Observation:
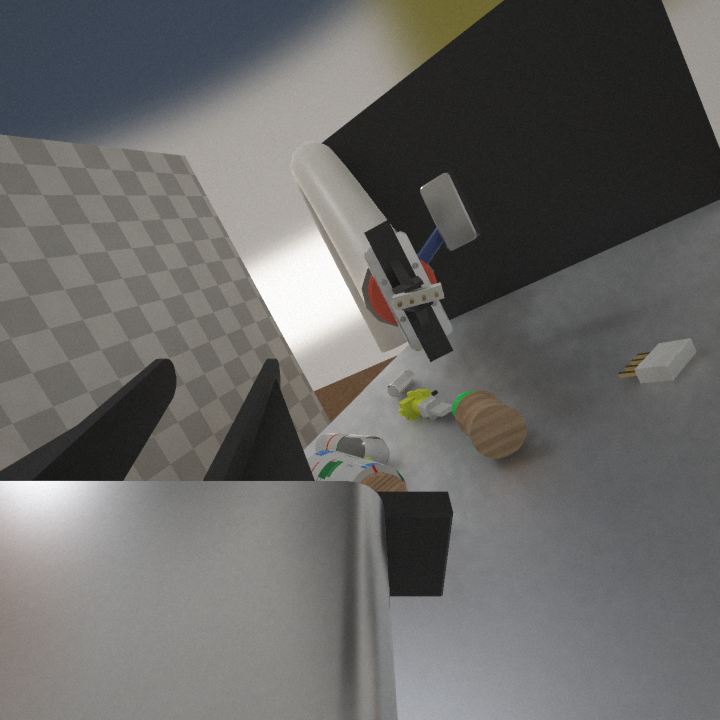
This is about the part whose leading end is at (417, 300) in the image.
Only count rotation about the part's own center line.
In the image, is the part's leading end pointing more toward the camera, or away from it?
toward
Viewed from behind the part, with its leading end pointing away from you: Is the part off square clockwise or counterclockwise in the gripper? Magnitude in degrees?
counterclockwise, 12 deg
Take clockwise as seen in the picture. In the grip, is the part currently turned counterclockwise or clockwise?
clockwise
